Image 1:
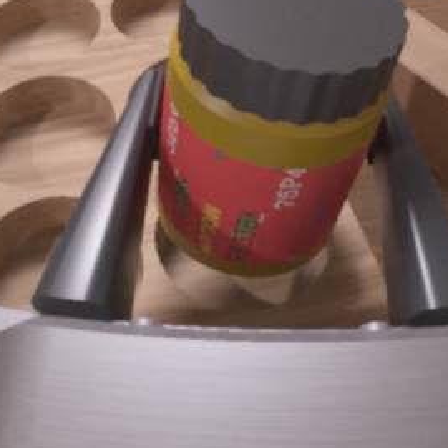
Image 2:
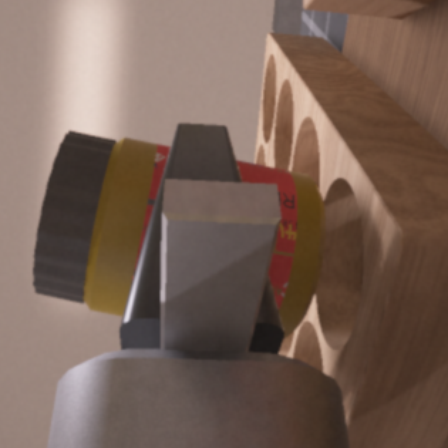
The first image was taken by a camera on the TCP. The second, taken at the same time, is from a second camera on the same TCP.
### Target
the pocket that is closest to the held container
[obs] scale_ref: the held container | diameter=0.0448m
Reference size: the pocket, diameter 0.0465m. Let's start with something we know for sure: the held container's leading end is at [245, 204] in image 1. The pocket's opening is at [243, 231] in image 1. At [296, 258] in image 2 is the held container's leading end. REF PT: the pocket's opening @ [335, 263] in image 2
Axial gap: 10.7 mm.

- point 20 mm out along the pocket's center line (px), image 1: [242, 186]
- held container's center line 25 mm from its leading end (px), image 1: [262, 138]
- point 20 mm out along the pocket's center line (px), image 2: [261, 262]
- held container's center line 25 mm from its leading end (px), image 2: [204, 242]
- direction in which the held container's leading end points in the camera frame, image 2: [0.97, 0.20, 0.10]
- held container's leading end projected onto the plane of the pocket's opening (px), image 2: [335, 258]
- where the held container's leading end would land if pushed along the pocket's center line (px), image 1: [245, 227]
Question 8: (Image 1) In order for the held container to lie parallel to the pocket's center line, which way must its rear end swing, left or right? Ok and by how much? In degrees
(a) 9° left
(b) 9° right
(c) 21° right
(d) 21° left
a
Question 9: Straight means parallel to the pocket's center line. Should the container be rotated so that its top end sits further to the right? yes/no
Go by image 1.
no
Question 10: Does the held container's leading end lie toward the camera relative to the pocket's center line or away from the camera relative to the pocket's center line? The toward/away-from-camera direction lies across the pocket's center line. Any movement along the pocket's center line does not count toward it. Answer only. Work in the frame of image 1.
away
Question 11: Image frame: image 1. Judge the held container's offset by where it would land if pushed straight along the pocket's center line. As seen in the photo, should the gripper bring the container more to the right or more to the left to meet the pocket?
It should bring it more to the left.
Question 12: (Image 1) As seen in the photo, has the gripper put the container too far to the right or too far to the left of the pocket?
It has put it too far to the right.
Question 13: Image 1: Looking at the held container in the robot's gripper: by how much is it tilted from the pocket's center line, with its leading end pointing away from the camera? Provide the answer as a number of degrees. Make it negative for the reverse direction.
-2
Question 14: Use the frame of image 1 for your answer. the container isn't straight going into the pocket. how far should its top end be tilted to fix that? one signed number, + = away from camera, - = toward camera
-2°
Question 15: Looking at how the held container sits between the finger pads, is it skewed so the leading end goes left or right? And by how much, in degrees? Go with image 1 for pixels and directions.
left, 9°
